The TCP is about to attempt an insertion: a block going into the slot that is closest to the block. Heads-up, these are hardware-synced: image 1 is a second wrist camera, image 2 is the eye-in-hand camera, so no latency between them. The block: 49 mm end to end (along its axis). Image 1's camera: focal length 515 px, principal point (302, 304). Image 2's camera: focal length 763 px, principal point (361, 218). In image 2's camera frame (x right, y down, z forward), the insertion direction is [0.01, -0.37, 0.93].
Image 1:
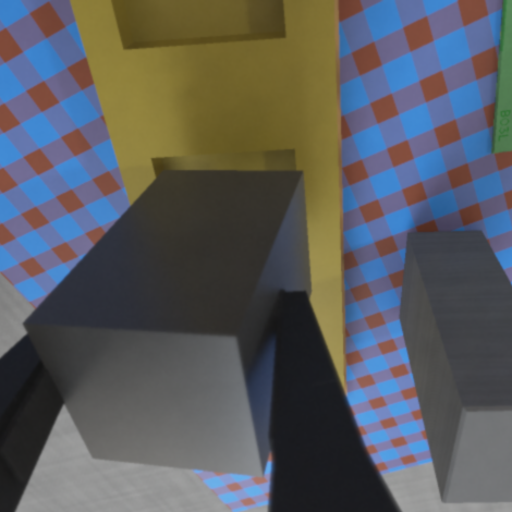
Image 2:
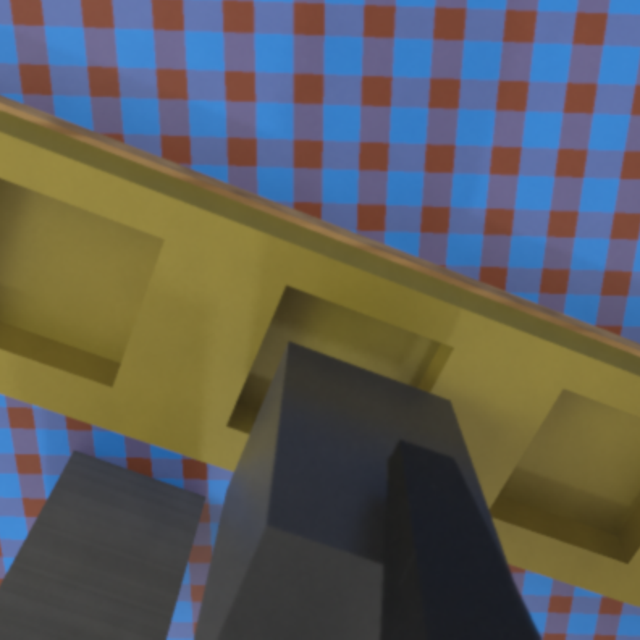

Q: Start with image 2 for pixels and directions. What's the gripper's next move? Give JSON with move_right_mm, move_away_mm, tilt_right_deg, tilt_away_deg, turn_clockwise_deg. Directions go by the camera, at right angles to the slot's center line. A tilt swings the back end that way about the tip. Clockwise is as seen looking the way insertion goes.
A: {"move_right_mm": -0.7, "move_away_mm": -3.9, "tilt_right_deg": -3, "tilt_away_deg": 9, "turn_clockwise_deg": 0}
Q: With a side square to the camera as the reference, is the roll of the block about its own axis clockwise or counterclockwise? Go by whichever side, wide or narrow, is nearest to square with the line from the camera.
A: clockwise
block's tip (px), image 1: (241, 233)
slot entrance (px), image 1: (233, 218)
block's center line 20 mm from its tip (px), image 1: (214, 288)
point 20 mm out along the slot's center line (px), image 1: (222, 264)
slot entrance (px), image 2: (337, 388)
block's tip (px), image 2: (337, 445)
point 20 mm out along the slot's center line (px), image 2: (332, 462)
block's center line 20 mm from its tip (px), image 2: (339, 517)
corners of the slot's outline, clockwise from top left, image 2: (286, 284), (454, 347), (383, 480), (225, 426)
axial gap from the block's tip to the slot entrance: 11.0 mm
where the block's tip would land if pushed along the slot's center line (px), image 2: (339, 406)
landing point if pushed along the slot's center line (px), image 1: (246, 210)
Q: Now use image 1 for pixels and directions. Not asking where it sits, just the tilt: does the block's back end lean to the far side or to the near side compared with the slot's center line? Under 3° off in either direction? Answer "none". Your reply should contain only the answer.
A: far side
